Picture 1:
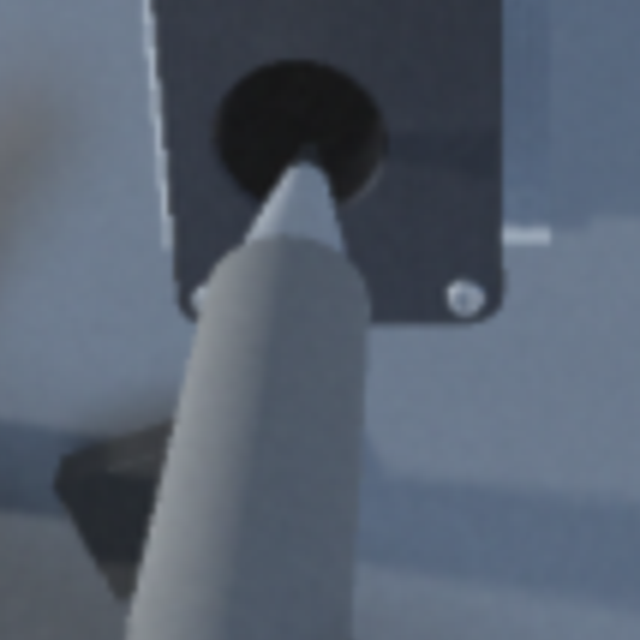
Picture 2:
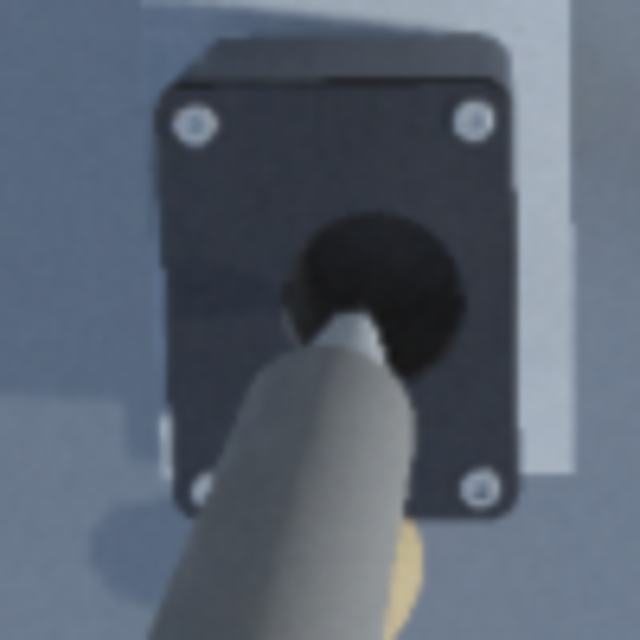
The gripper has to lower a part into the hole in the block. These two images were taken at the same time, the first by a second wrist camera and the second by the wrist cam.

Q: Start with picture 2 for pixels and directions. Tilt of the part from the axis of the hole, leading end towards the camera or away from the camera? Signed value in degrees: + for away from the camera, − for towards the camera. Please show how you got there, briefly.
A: Leading end at [359, 309]
50 mm back along its center line: [322, 445]
If it were straight, that would be at [328, 438]
The difference has a component of 8.7 px away from the camera
At about 9.0 px/mm, that's 8.7 / 9.0 = 1.0 mm
Its rear end leans asin(1.0 / 50) = 1° that way, so its leading end points towards the camera
Answer: -1
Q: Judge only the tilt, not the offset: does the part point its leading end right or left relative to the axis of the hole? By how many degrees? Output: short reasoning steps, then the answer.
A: Leading end at [359, 309]
50 mm back along its center line: [322, 445]
If it were straight, that would be at [328, 438]
The difference has a component of 4.6 px left
At about 9.46 px/mm, that's 4.6 / 9.46 = 0.5 mm
Its rear end leans asin(0.5 / 50) = 1° that way, so its leading end points right
Answer: 1 degree right
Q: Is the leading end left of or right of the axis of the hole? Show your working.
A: Leading end at [359, 309], hole at [373, 302]
Gap along the axis ≈ 3.0 mm
Pushed straight in, it lands at [361, 302]
Its miss has a component of 11.6 px left
Scale that way ≈ 7.55 px/mm
Offset = 11.6 / 7.55 = 1.5 mm
Answer: Left
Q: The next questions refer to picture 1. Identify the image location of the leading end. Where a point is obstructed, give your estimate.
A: [309, 150]
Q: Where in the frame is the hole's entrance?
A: [299, 141]
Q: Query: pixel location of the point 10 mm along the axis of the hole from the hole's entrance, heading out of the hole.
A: [294, 172]
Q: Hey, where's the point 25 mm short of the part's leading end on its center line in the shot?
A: [298, 232]
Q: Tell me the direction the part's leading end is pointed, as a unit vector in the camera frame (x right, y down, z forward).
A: [0.00, -0.39, 0.92]
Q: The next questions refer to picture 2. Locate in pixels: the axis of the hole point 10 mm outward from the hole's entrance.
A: [368, 323]
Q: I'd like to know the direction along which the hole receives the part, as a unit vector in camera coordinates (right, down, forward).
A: [0.02, -0.18, 0.98]
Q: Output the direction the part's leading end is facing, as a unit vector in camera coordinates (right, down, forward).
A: [0.04, -0.20, 0.98]
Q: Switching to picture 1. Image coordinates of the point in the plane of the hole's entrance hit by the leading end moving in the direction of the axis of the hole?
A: [311, 141]
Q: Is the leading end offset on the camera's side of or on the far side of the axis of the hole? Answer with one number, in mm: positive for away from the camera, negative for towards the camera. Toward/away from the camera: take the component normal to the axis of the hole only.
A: -0.3
